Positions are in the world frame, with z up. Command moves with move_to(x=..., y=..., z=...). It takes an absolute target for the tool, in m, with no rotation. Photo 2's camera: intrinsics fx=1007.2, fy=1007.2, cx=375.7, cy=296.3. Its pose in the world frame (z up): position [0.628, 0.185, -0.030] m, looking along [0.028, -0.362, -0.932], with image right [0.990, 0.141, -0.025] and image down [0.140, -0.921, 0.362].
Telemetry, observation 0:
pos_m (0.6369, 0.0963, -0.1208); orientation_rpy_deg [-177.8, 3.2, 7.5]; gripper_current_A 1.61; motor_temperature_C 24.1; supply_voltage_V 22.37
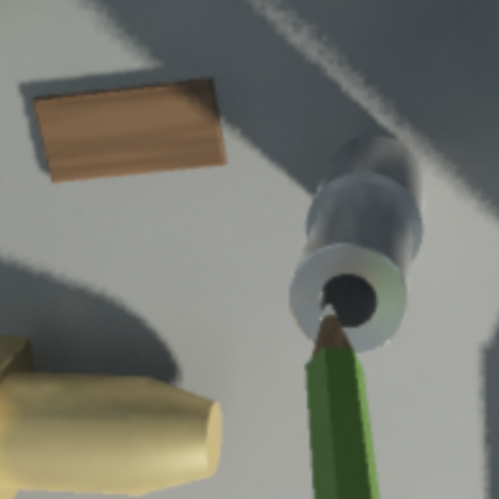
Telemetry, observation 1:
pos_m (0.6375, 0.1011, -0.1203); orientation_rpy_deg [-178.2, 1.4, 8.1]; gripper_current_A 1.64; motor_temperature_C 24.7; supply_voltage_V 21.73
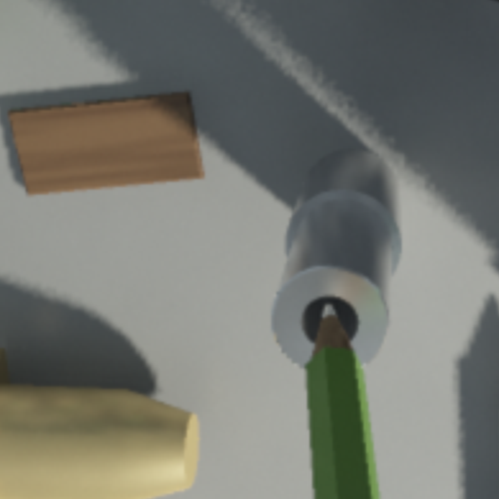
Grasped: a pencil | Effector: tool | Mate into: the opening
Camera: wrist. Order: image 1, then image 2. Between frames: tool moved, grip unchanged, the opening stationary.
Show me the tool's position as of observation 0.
(0.6369, 0.0963, -0.1208)
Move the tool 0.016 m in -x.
move_to(x=0.6215, y=0.1011, z=-0.1203)
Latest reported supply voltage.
21.73 V
